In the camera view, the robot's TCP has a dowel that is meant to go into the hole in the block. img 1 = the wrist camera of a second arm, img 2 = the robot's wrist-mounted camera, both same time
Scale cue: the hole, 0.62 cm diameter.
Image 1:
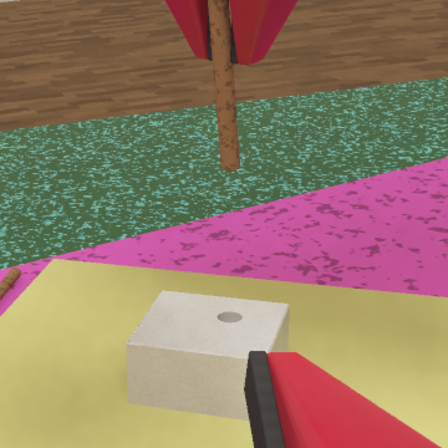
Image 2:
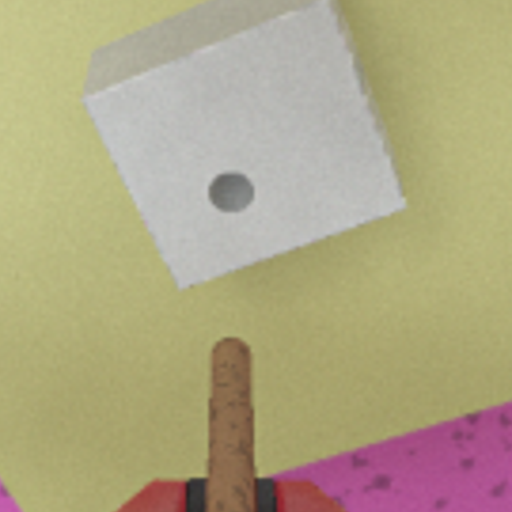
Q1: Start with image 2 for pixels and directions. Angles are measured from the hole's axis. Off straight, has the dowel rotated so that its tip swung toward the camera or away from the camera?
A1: Away from the camera
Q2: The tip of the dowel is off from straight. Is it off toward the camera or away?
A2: away
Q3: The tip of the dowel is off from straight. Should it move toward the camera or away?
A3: toward
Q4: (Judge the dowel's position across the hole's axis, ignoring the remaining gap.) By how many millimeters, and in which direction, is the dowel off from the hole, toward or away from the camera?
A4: 0.8 mm toward the camera
